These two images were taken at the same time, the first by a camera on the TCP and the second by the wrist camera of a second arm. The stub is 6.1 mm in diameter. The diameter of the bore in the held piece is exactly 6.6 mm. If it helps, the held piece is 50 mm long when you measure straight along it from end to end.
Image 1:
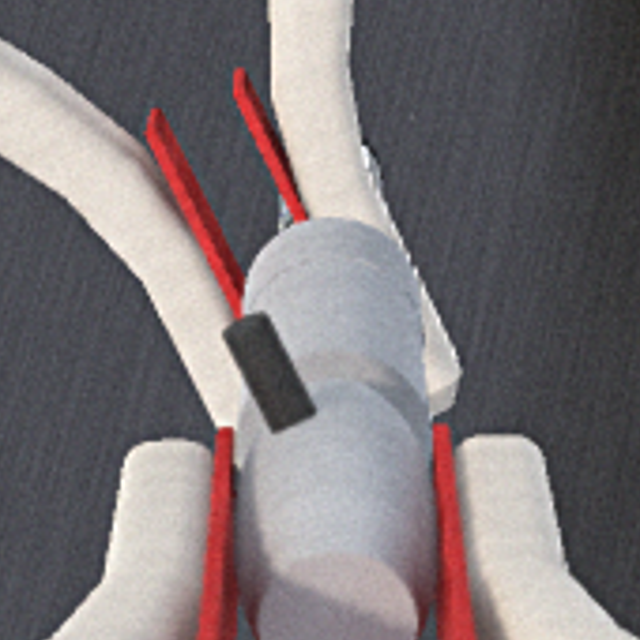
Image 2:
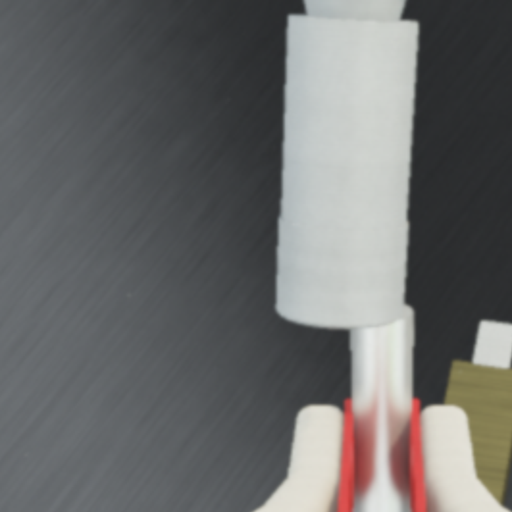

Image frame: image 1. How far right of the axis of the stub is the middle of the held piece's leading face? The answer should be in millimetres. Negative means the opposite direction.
-1.0

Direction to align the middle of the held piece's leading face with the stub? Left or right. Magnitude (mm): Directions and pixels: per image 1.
right, 1.0 mm

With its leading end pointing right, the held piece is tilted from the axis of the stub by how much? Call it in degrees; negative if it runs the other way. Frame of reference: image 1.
0

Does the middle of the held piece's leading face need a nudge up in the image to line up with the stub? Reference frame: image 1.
no

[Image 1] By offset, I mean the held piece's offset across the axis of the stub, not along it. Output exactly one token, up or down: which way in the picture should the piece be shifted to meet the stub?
down

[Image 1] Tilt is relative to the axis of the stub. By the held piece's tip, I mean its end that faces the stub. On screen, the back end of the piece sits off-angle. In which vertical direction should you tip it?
Up

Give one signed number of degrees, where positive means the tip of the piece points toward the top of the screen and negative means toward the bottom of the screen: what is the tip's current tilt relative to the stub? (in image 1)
7

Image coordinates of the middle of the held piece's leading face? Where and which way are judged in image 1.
(331, 300)

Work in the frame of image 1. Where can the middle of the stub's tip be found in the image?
(346, 453)

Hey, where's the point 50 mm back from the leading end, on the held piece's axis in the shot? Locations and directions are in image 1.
(337, 620)

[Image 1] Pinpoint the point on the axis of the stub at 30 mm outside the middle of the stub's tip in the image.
(353, 581)

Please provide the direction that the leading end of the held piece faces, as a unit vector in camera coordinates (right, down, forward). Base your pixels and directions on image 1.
[-0.02, -0.38, 0.92]

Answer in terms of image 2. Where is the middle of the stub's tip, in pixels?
(382, 311)

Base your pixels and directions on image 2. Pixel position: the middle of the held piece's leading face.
(339, 314)

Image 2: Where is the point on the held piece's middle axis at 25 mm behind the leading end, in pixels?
(352, 31)

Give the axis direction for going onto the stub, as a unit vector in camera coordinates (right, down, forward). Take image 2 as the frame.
[0.00, 0.91, 0.41]

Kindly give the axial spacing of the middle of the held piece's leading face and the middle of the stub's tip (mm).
3.5 mm

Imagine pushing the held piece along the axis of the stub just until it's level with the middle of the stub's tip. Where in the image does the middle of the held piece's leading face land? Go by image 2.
(339, 349)

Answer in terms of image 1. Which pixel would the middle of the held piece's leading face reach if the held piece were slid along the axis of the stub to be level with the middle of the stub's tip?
(331, 290)

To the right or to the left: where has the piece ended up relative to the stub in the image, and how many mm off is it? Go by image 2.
To the left, 4.1 mm

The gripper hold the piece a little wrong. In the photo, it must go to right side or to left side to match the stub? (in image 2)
Right side
